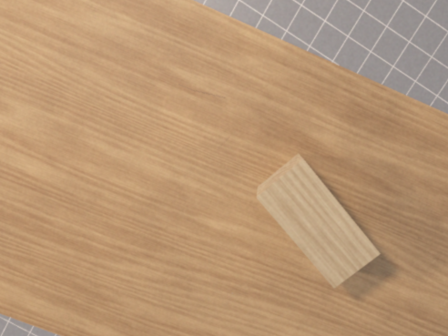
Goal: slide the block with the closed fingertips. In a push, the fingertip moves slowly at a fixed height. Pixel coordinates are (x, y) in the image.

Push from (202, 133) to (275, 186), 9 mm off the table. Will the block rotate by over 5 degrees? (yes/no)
no

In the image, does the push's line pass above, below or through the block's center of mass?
Through it

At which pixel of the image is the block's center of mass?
(315, 218)

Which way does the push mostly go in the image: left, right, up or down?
right
